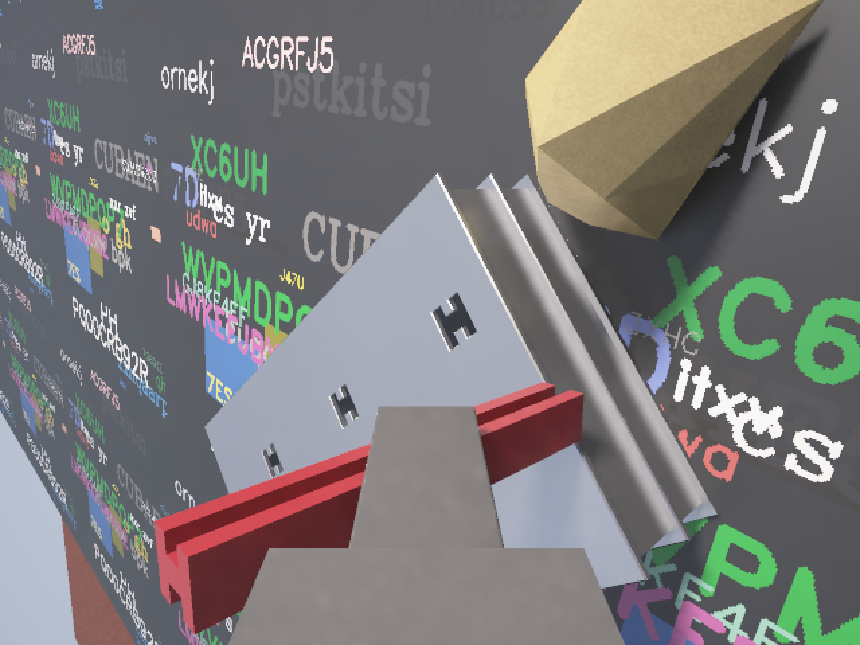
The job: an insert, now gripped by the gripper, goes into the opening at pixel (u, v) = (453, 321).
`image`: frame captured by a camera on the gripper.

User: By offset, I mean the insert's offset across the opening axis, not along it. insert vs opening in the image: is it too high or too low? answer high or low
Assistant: low

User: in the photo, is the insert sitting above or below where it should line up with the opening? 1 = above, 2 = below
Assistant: 2

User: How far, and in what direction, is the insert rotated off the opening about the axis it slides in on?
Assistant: 37 degrees clockwise

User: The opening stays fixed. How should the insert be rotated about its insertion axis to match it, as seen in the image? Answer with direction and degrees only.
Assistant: counterclockwise 37 degrees

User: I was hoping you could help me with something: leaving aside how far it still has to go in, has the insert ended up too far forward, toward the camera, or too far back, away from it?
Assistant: forward
